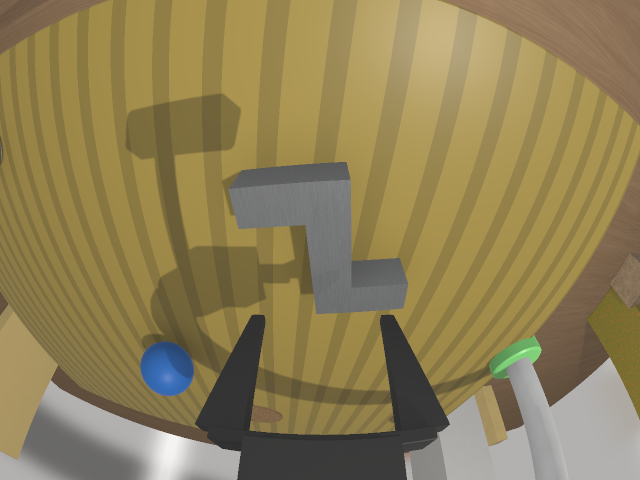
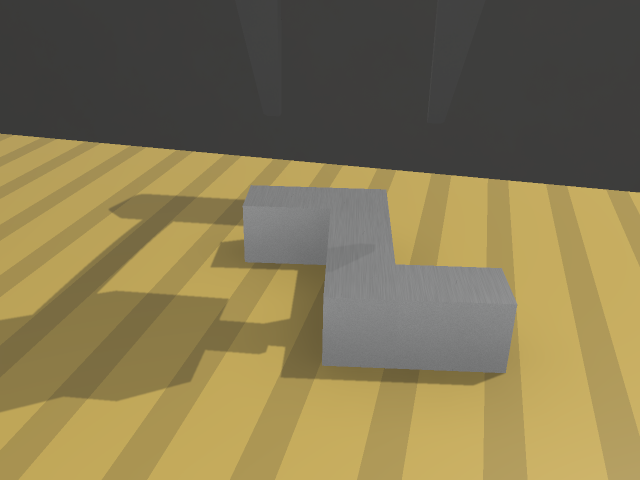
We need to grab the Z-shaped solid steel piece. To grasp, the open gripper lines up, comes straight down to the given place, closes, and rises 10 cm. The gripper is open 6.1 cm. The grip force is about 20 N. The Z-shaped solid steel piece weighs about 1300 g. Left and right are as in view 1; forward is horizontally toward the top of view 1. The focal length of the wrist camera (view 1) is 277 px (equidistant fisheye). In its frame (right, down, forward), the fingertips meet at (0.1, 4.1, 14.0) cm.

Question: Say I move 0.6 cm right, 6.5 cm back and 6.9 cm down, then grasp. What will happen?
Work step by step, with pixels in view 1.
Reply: Open fingertips: (294, 303) and (364, 303)
Their height above the table: 1.4 cm
Way in: clear.
Between the pads: nothing. They close 0.3 cm to the side of it.
Answer: The fingers miss it, and close on air.

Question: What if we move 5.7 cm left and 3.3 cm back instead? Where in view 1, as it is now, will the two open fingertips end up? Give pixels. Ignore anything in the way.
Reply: (190, 343) and (279, 351)

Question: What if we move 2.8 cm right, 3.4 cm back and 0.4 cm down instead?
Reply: (318, 348) and (413, 344)
